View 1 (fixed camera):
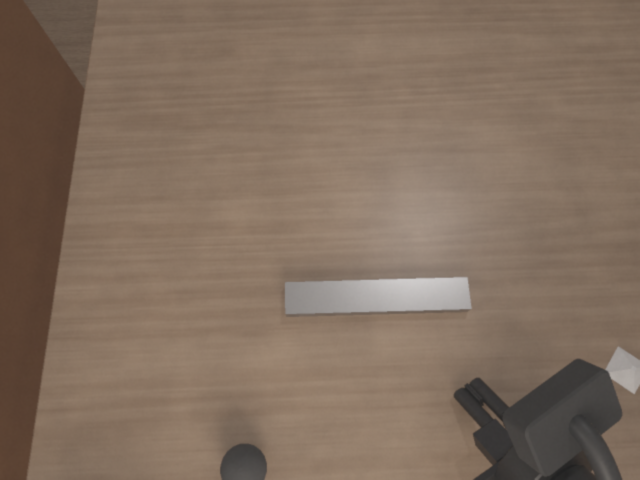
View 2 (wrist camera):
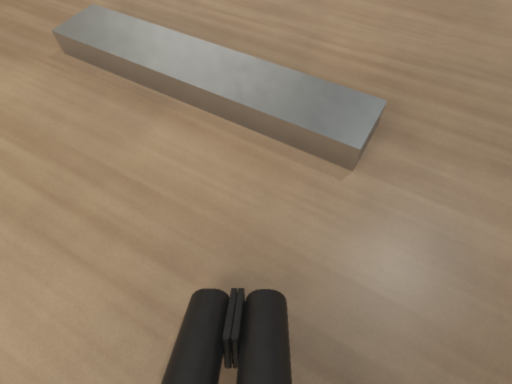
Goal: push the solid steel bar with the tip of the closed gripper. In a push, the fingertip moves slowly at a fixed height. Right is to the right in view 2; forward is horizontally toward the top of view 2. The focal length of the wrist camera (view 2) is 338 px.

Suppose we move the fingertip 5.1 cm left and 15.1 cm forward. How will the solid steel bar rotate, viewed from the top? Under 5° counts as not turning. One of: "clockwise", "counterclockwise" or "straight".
clockwise

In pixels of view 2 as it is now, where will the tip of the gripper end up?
(154, 25)

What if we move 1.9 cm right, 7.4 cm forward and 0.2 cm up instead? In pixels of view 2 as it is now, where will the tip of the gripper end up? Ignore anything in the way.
(287, 119)

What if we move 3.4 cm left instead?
(126, 302)

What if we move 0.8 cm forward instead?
(239, 276)

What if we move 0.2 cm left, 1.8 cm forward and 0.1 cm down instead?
(234, 248)

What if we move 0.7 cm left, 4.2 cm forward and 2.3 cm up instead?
(214, 145)
